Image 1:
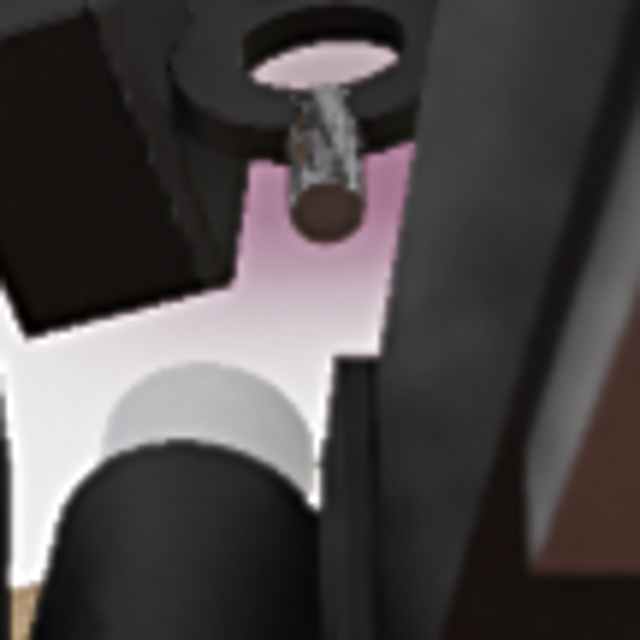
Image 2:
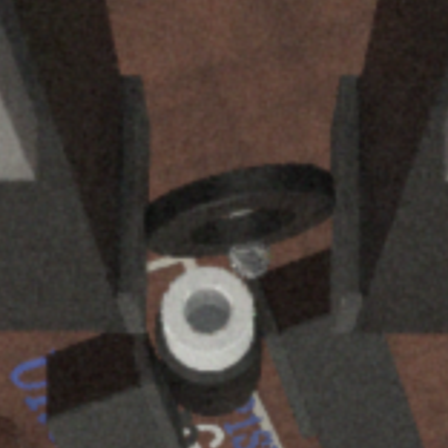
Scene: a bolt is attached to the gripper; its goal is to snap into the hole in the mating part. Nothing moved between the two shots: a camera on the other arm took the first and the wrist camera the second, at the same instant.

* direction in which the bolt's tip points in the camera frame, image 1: [-0.03, 0.63, -0.78]
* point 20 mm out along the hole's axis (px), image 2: (204, 266)
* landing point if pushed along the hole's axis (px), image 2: (248, 311)
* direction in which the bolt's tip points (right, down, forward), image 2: [0.07, 0.25, 0.97]
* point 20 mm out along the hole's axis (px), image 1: (239, 270)
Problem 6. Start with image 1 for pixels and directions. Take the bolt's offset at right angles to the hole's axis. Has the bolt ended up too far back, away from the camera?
No
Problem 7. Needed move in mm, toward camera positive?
-2.6 mm
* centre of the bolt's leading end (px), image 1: (327, 212)
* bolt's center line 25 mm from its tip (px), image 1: (322, 23)
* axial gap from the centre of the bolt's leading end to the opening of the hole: 24.1 mm
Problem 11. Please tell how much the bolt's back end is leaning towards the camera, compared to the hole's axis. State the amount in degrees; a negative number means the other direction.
+1
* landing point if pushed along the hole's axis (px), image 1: (299, 424)
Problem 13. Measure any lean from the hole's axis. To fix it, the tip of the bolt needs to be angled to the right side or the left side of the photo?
It needs to be angled to the left side.
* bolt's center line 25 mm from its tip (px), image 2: (236, 197)
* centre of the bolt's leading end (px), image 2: (250, 257)
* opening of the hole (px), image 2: (207, 309)
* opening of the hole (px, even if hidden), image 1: (209, 450)
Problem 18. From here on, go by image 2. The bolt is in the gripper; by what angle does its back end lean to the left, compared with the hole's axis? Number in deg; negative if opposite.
+4
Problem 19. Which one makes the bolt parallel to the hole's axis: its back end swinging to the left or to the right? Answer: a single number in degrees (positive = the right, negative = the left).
+4
